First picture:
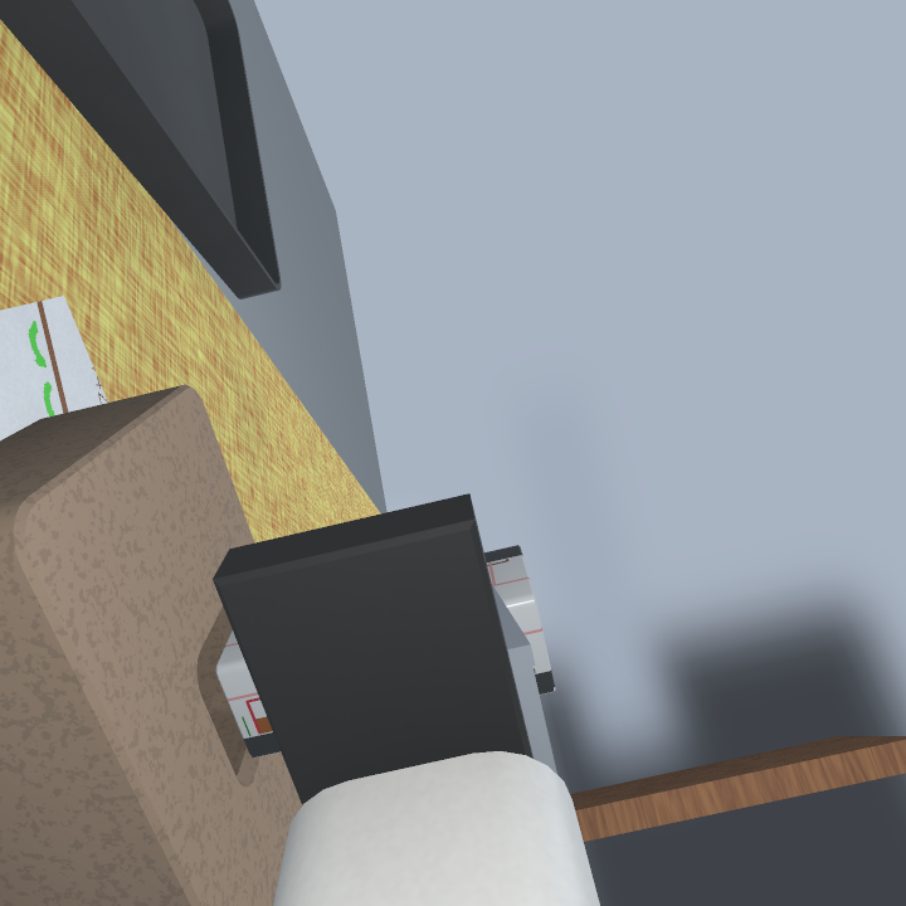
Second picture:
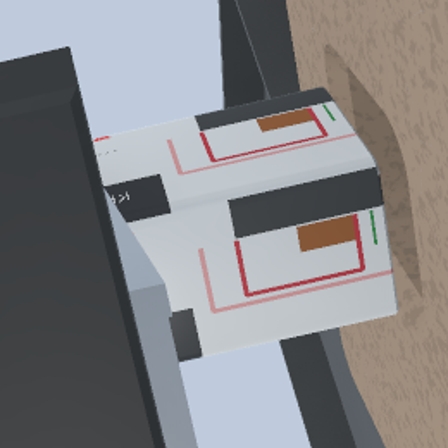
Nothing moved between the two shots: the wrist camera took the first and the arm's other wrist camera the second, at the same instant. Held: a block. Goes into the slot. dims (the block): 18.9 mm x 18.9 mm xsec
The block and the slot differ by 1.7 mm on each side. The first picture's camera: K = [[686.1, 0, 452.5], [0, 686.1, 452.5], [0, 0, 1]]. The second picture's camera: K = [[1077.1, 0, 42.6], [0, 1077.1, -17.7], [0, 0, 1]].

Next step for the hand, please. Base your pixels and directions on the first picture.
It's lined up and straight, so guide it straight in.
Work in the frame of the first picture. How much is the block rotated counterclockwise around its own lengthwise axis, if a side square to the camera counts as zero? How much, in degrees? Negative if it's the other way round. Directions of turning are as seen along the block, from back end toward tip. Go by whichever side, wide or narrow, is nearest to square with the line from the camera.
34
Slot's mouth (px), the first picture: (240, 684)
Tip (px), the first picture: (247, 679)
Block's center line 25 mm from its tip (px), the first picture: (386, 648)
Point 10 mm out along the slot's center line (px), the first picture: (295, 671)
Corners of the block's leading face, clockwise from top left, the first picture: (242, 604), (274, 688), (252, 762), (213, 669)
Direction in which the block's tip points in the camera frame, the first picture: [-0.97, 0.23, 0.03]
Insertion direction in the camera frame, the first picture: [-0.97, 0.23, 0.03]
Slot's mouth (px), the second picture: (371, 184)
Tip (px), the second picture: (359, 194)
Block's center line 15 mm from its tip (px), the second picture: (225, 225)
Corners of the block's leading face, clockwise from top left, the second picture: (322, 81), (379, 162), (401, 319), (343, 221)
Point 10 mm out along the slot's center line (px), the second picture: (281, 204)
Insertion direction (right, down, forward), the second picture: [0.97, -0.23, -0.03]
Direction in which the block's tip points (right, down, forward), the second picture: [0.97, -0.23, -0.03]
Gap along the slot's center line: 1.5 mm
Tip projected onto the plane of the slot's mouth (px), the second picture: (373, 191)
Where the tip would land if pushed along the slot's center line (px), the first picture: (238, 681)
